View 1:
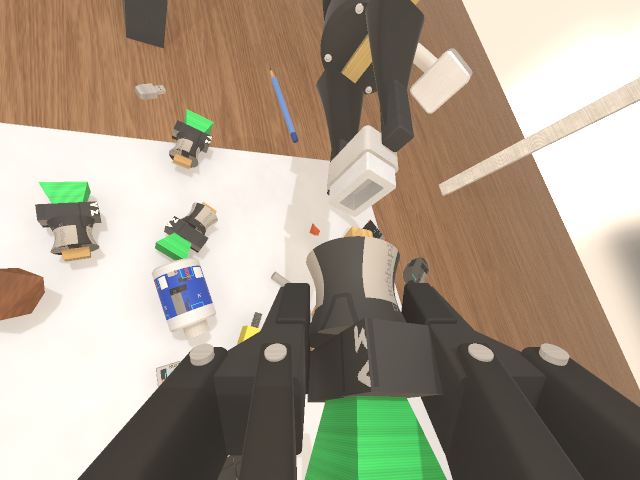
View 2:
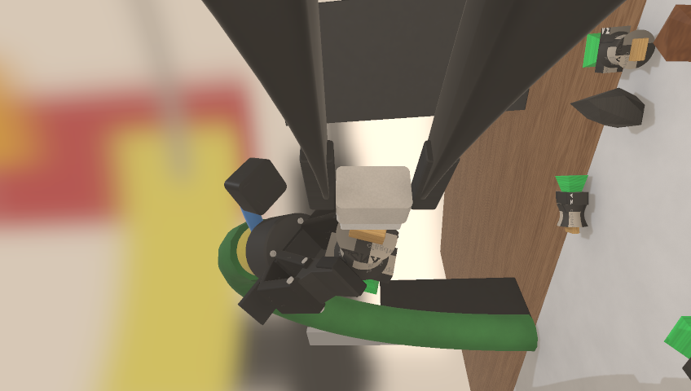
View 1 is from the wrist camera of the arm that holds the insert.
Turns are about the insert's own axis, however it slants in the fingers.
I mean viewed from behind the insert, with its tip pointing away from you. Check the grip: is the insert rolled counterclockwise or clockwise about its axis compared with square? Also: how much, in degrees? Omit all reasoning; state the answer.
clockwise, 20°
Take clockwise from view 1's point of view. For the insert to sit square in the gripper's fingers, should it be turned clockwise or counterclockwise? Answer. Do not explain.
counterclockwise
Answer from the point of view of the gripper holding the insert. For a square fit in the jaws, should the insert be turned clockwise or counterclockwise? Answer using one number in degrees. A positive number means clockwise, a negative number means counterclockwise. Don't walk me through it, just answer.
-20
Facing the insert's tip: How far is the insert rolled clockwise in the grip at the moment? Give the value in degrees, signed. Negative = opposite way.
-20
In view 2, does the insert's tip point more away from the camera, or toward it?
toward
